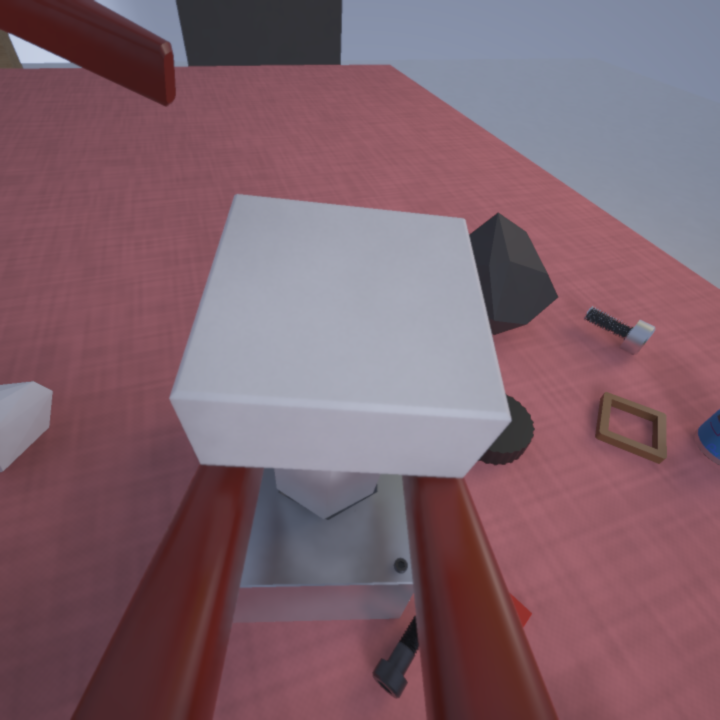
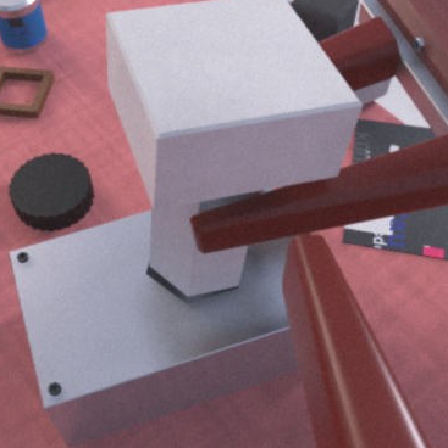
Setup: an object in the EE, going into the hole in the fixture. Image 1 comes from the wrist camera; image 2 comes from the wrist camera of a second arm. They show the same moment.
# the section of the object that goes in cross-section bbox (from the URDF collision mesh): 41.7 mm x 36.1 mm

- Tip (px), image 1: (326, 464)
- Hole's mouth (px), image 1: (328, 466)
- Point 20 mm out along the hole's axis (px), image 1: (329, 438)
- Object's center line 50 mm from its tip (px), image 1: (335, 398)
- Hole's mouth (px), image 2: (196, 258)
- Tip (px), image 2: (199, 255)
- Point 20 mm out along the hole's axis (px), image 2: (195, 229)
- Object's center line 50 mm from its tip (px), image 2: (211, 166)
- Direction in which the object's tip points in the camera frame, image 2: [-0.04, 0.62, 0.78]
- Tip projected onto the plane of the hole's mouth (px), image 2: (199, 259)
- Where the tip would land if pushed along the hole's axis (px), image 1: (326, 468)
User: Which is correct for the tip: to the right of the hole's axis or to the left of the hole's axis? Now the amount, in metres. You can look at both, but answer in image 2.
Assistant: Right, 0.0010 m
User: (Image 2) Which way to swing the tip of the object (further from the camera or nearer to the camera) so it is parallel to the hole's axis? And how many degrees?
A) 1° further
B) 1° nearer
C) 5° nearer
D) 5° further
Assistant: D
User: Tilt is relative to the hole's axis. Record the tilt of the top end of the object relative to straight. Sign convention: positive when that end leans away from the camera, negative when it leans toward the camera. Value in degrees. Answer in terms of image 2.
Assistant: 5°
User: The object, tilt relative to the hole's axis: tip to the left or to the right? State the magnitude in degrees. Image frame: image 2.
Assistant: Left, 6°
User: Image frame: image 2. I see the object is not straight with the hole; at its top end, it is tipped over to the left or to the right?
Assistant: It is tipped to the right.
